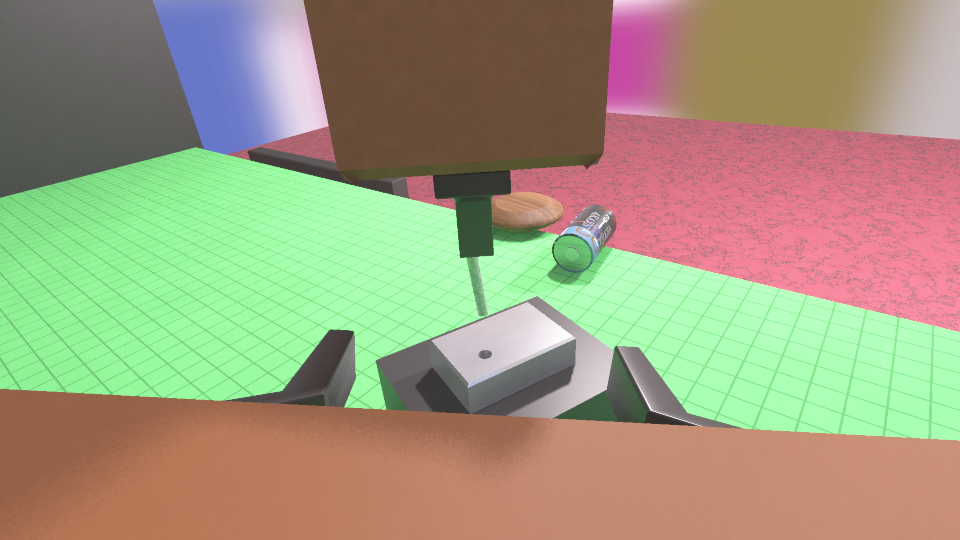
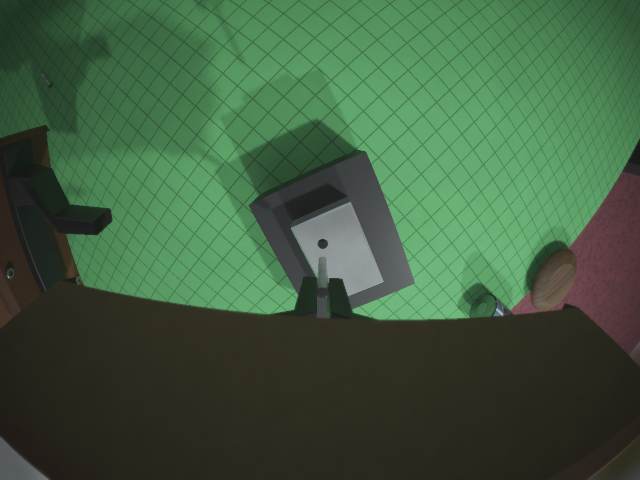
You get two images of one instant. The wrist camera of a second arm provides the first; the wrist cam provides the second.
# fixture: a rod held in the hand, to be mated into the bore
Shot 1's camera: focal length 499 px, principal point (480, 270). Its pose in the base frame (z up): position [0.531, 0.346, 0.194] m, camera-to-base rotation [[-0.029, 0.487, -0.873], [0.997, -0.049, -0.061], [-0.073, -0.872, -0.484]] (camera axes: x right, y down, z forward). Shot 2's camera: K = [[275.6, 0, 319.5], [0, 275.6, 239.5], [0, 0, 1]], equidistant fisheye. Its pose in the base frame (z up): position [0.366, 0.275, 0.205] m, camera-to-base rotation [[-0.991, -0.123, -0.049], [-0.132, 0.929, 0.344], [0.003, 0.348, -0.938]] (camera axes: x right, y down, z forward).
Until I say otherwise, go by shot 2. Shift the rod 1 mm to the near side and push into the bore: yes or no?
No. Tilt the rod's tail end 6° to the far side, pivoting on its tip. Then make that move, and slide it straight in.
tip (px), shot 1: (483, 313)
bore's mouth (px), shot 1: (485, 354)
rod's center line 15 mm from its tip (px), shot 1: (477, 283)
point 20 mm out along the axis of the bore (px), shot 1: (481, 317)
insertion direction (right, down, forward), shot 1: [0.07, 0.87, 0.48]
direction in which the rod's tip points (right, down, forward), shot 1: [0.17, 0.85, 0.50]
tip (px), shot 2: (322, 260)
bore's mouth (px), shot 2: (322, 243)
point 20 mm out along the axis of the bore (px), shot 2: (323, 257)
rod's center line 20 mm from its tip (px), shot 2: (322, 275)
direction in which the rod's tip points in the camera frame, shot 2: [0.01, -0.26, 0.97]
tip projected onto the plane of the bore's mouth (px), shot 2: (322, 244)
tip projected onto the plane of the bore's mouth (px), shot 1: (486, 354)
